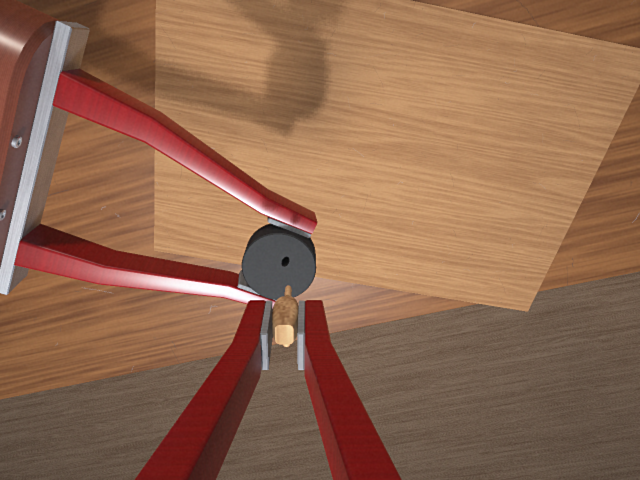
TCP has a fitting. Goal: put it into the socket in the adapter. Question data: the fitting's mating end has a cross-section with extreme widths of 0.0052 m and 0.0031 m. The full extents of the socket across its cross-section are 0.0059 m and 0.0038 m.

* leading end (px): [288, 290]
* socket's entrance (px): [285, 261]
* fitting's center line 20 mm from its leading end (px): [286, 314]
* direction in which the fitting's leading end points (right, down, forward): [-0.02, -0.39, 0.92]
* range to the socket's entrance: 21.9 cm
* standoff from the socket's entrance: 27.1 mm
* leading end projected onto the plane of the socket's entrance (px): [290, 263]
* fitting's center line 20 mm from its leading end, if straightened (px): [286, 314]

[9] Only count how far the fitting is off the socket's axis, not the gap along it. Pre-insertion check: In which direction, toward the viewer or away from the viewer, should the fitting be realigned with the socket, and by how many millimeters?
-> Toward the viewer, 1.0 mm

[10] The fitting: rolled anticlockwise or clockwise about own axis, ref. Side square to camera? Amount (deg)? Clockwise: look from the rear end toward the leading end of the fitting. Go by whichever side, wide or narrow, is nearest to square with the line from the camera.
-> 5.6° anticlockwise

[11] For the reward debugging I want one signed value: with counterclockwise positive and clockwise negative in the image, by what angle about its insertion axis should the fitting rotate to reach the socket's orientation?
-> -23.2°

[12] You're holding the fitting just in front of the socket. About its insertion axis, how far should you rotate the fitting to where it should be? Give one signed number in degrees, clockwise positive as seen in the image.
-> +23.2°

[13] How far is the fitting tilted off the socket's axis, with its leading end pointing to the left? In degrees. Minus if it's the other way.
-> -0.1
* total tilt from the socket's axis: 0.8°
